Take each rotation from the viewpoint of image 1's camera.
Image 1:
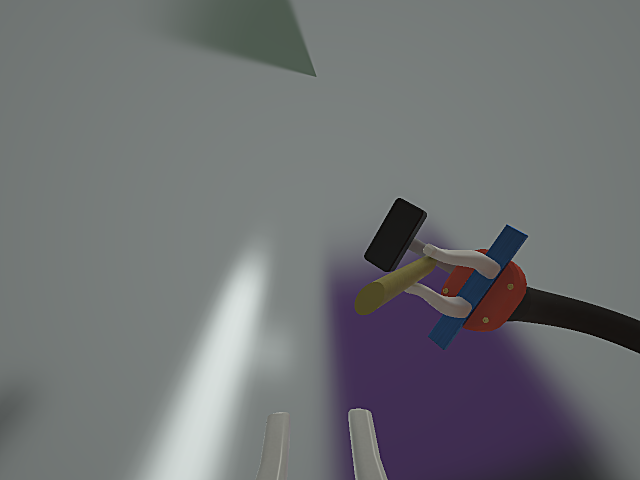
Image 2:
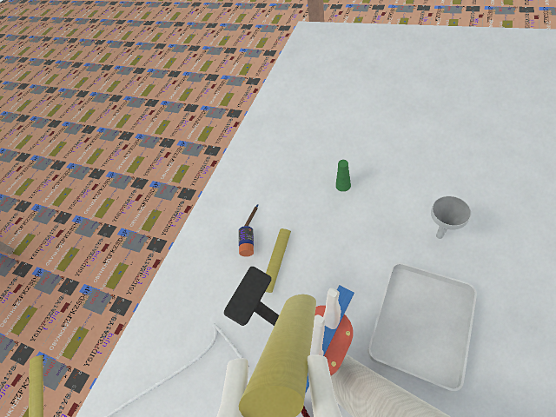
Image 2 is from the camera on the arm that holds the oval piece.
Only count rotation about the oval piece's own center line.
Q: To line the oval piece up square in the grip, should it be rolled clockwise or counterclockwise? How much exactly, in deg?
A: counterclockwise, 9 deg
